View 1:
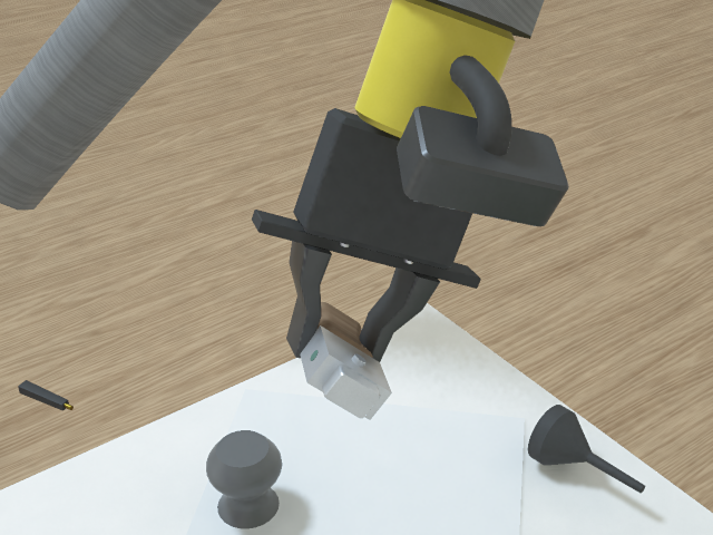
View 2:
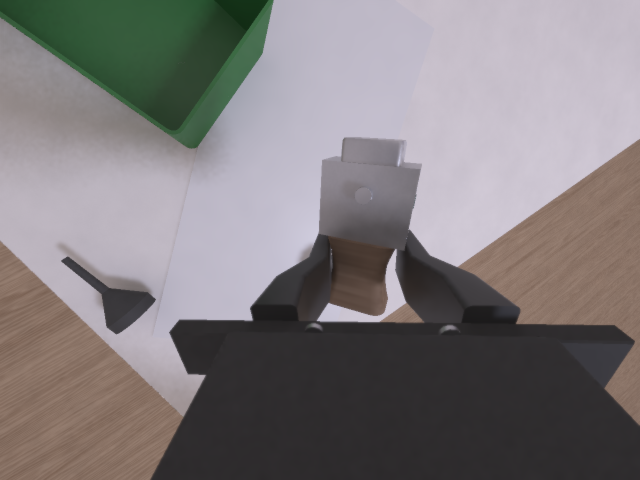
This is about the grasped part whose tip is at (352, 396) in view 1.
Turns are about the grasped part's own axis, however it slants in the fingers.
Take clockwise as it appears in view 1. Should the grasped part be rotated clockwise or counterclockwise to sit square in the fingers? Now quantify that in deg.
17 degrees counterclockwise
